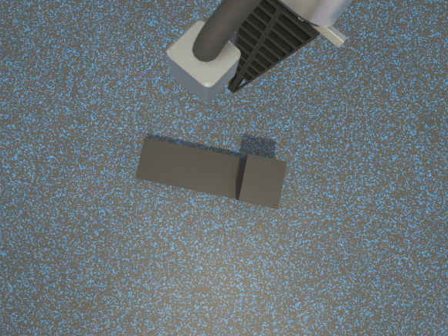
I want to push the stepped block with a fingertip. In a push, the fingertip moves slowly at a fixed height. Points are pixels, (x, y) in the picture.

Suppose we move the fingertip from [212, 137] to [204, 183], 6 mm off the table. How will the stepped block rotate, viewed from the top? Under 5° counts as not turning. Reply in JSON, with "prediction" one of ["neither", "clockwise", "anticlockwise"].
{"prediction": "anticlockwise"}
